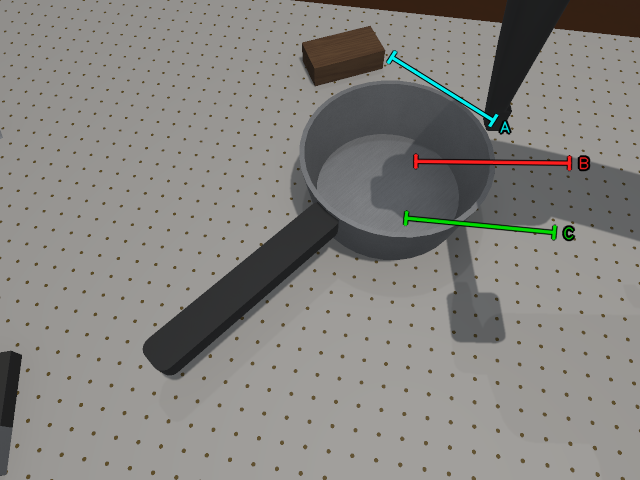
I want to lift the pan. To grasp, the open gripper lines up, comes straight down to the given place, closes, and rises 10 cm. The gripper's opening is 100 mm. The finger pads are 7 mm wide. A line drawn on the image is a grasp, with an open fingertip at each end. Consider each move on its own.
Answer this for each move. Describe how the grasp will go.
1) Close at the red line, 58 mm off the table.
The fingers miss it, and close on air.
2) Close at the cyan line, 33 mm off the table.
The fingers miss it, and close on air.
